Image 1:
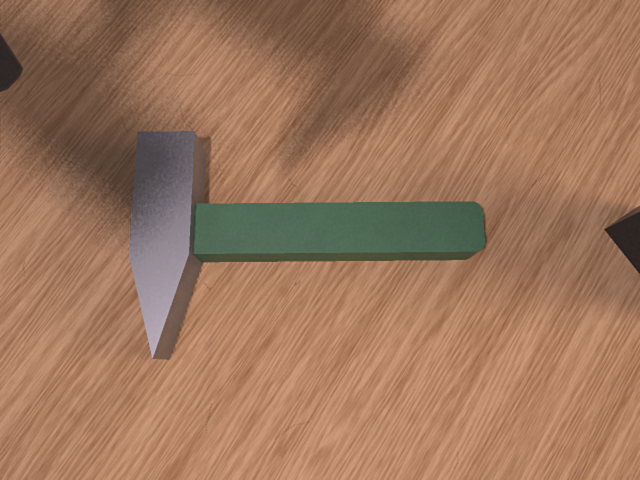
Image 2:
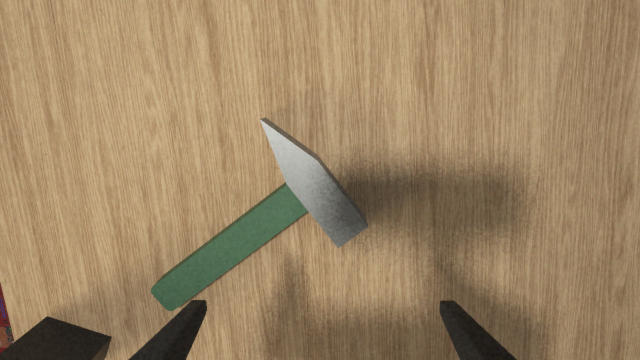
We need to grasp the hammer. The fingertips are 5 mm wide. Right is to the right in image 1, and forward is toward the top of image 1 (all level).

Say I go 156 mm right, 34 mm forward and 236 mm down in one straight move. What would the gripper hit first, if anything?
The hammer
